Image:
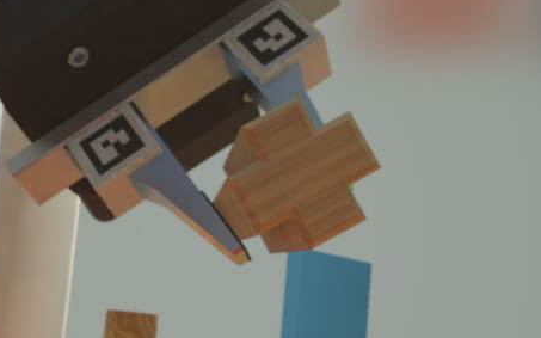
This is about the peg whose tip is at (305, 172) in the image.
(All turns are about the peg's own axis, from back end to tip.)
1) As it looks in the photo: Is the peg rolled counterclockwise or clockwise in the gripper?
clockwise

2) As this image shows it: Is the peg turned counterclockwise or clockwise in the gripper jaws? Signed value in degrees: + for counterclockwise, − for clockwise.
-5

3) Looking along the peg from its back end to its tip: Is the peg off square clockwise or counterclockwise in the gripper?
counterclockwise

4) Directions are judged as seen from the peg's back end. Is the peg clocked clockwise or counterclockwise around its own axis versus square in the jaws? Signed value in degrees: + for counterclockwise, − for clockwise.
5
